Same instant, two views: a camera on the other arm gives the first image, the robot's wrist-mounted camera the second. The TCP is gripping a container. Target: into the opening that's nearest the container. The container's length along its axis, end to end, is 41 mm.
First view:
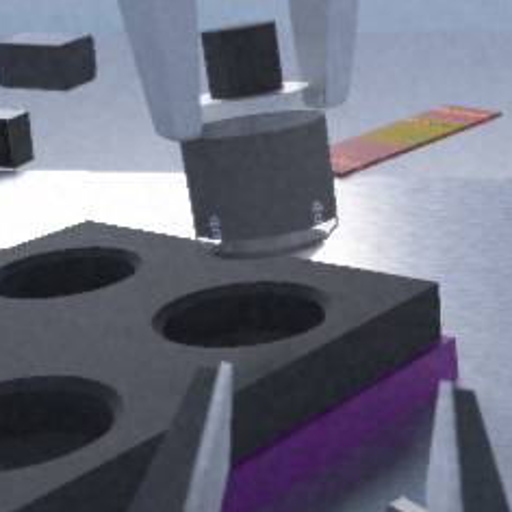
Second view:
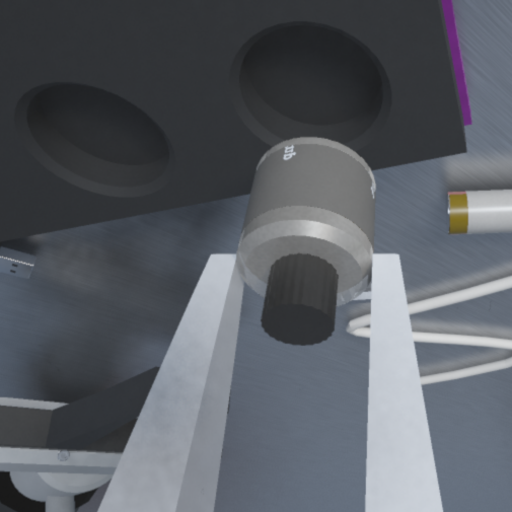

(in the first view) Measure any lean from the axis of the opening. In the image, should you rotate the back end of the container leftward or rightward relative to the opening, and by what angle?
Rightward, 3°
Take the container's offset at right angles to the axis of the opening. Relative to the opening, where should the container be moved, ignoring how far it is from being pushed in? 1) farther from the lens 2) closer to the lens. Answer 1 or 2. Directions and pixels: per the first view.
1
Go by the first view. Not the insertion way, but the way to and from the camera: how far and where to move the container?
8.0 mm farther from the camera
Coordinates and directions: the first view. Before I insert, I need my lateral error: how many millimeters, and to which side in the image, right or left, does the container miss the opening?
6.5 mm, right
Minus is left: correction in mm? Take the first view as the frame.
-6.5 mm
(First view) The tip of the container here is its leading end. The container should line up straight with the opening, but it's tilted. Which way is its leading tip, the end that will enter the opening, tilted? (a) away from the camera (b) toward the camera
b
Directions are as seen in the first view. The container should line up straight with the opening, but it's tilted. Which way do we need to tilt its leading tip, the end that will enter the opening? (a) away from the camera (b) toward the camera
a
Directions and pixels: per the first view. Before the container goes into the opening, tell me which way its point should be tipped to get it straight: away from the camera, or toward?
Away
